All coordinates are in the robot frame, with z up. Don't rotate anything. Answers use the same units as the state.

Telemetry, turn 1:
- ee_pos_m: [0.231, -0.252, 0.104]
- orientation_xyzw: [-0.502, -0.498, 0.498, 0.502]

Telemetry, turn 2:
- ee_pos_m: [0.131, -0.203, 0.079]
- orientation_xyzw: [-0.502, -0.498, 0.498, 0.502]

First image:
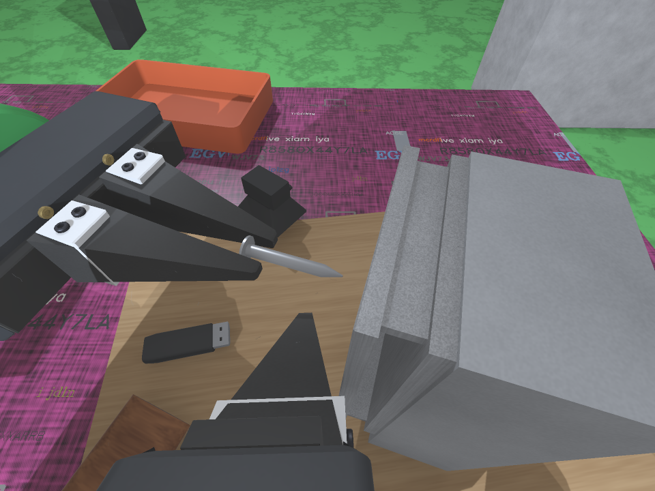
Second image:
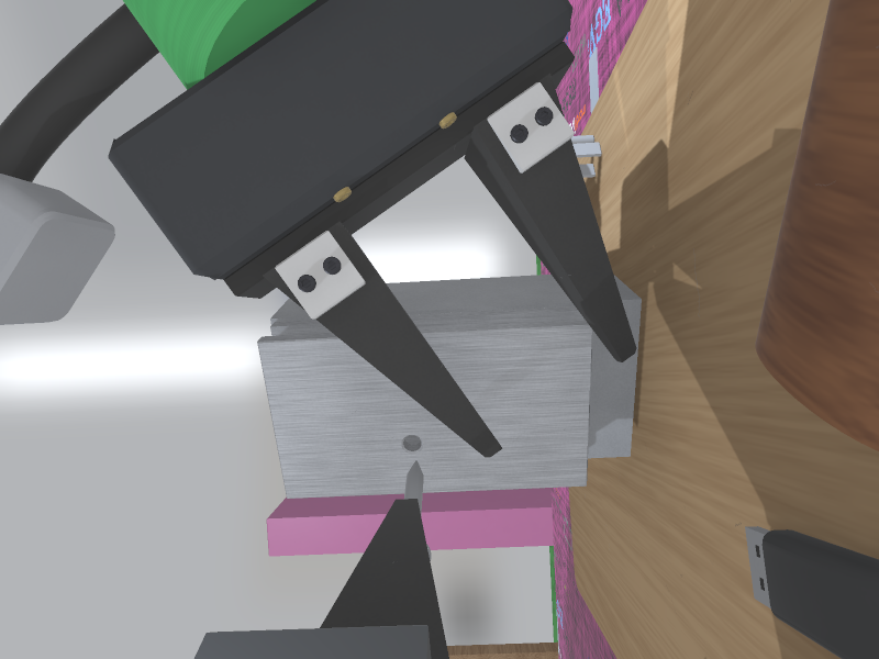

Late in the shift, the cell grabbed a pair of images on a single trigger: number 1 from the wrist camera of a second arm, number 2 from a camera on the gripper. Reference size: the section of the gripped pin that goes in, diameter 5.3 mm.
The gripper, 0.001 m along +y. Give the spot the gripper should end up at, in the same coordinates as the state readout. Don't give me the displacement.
[0.131, -0.202, 0.079]
